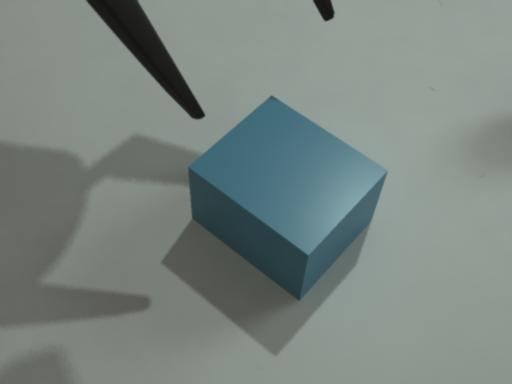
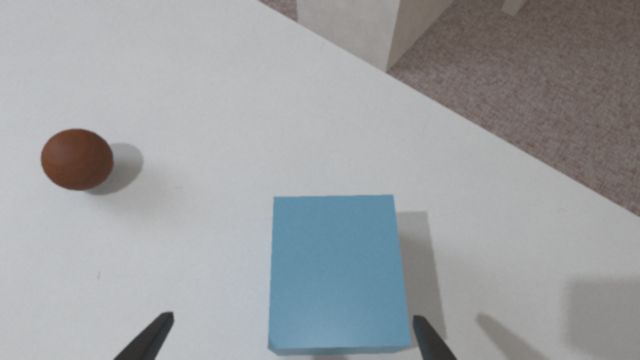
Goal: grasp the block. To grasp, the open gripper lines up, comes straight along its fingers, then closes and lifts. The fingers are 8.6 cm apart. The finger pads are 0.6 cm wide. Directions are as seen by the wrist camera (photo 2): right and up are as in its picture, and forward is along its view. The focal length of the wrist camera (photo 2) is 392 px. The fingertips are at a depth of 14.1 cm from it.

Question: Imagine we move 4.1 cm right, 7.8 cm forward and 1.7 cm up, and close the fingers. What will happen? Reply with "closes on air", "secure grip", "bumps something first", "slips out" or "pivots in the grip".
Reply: bumps something first

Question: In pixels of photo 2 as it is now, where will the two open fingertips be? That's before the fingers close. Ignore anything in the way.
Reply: [299, 237] and [453, 239]

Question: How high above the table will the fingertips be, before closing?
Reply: 2.0 cm

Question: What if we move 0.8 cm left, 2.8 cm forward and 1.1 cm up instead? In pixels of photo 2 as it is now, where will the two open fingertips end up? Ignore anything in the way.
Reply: [178, 269] and [377, 271]

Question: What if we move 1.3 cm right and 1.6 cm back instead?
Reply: [195, 334] and [465, 338]

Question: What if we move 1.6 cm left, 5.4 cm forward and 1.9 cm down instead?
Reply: [182, 317] and [355, 319]

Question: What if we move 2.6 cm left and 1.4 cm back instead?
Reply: [77, 332] and [342, 336]
